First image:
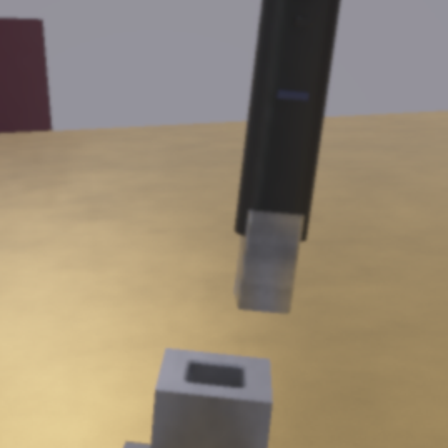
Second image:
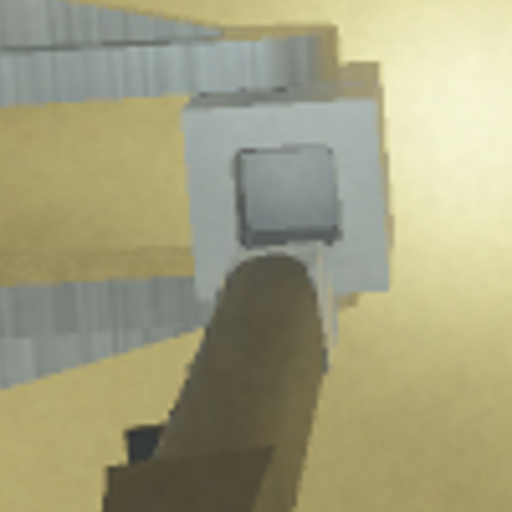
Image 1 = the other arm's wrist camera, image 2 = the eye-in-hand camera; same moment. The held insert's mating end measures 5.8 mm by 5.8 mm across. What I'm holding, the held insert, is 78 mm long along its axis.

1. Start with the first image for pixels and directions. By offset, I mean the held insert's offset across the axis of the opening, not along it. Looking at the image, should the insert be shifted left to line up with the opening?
Yes
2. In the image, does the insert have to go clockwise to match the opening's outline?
Yes.
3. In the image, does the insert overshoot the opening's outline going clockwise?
No.
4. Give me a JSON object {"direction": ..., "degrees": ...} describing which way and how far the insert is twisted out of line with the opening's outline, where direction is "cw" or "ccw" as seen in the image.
{"direction": "ccw", "degrees": 5.0}
